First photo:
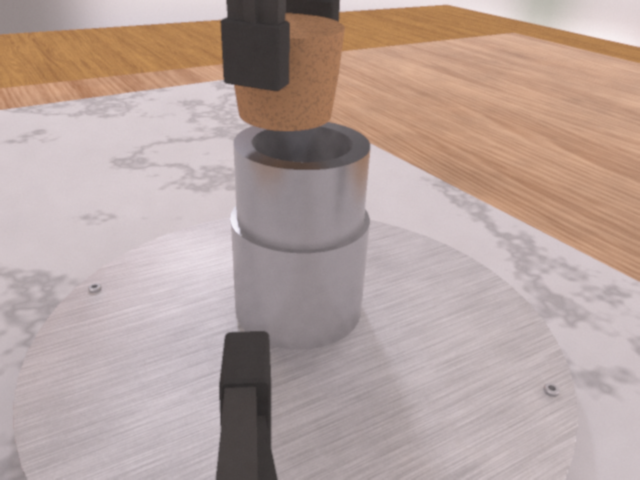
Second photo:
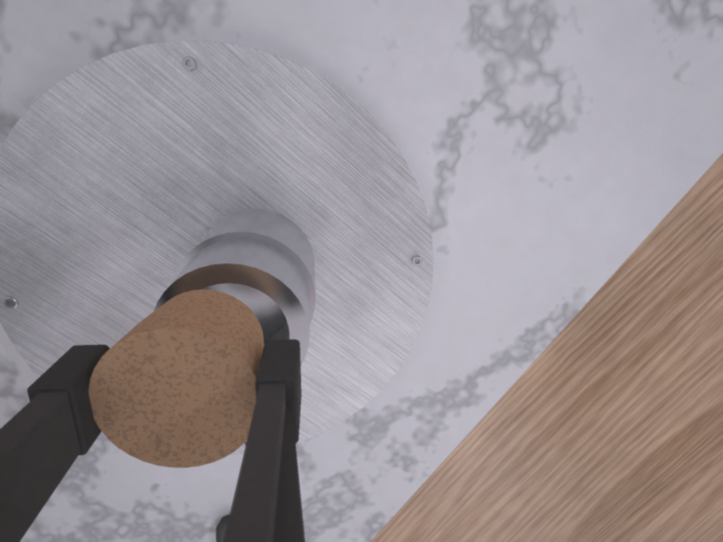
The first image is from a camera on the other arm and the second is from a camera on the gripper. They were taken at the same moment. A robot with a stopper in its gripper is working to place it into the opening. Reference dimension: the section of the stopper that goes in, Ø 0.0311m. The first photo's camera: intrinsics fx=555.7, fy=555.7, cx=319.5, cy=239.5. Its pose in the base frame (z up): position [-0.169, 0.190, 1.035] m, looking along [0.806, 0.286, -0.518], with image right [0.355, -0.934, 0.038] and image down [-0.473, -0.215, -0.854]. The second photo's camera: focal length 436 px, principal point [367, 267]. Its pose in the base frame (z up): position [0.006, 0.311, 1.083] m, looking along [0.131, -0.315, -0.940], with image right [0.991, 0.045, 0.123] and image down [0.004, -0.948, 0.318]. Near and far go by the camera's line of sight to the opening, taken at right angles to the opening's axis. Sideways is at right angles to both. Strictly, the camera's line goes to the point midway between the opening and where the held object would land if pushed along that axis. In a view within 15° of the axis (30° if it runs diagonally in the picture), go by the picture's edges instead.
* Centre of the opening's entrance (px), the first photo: [302, 142]
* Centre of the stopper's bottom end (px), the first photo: [285, 113]
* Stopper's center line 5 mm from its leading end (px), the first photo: [285, 97]
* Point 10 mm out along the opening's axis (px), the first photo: [303, 111]
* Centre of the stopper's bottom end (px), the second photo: [207, 340]
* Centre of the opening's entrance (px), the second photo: [231, 336]
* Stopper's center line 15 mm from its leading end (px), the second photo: [191, 372]
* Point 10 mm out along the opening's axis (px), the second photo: [225, 354]
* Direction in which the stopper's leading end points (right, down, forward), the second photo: [-0.10, -0.33, 0.94]
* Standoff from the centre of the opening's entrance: 9.8 mm
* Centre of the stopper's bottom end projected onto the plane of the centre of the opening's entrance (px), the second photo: [215, 323]
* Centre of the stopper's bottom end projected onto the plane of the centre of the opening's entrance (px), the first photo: [285, 144]

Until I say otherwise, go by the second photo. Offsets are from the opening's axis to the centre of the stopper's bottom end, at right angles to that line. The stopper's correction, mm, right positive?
5.4 mm

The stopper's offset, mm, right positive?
-5.4 mm

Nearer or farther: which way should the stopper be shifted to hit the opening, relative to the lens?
Farther

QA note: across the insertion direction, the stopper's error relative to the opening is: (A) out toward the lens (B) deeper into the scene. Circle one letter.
A

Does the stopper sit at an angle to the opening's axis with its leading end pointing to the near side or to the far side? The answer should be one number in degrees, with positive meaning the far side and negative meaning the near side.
-1

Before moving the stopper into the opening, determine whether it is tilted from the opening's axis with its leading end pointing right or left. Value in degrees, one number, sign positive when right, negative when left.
1

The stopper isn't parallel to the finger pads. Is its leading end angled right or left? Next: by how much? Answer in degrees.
0°
